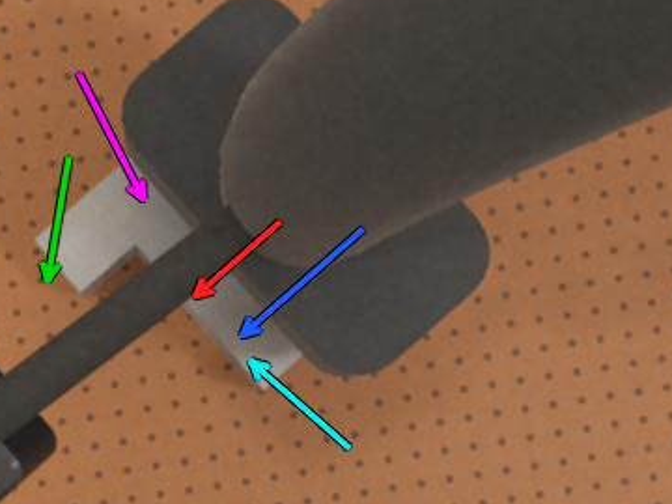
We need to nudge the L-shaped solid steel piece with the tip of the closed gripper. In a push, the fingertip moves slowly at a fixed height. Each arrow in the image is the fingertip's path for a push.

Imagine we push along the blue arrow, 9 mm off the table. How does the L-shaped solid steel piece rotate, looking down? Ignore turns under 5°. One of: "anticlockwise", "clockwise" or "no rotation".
clockwise
